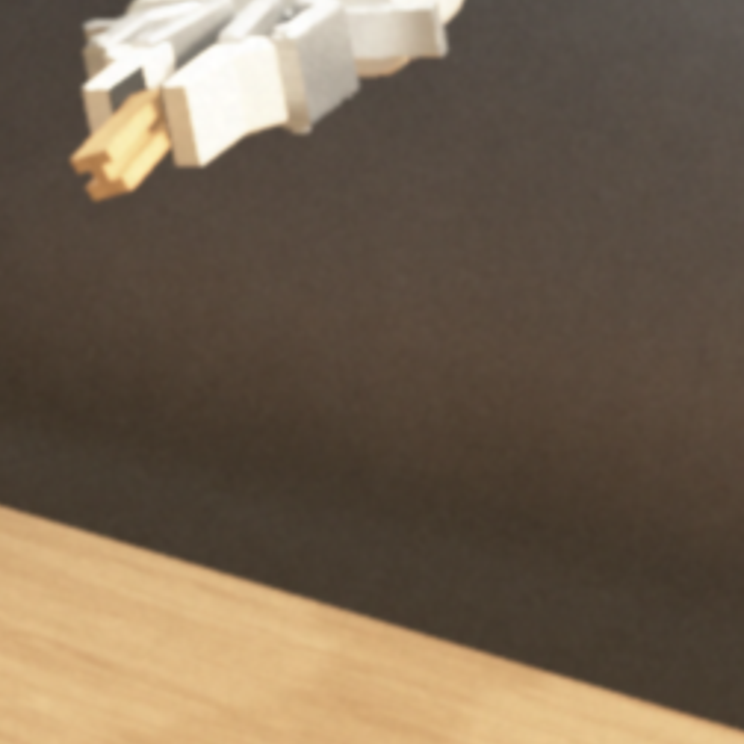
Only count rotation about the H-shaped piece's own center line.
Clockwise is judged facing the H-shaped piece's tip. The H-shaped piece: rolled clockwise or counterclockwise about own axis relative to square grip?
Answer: Counterclockwise
